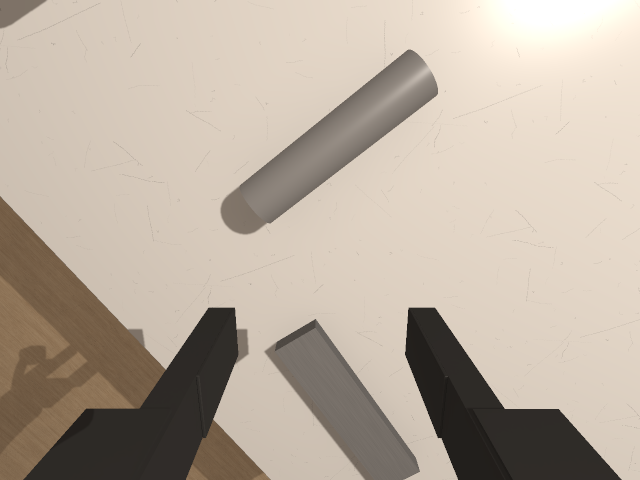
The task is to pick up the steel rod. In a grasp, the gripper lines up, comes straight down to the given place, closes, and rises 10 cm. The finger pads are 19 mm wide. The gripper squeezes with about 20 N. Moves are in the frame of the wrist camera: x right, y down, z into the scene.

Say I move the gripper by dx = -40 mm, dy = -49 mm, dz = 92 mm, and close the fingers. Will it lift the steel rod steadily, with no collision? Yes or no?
No
